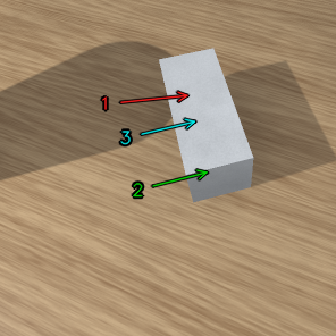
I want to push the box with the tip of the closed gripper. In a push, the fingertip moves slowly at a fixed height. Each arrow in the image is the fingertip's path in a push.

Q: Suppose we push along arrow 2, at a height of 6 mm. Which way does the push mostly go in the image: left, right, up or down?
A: right

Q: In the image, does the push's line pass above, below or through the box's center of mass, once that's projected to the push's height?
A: Below it

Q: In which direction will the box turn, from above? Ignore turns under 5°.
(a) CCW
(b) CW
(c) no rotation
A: a
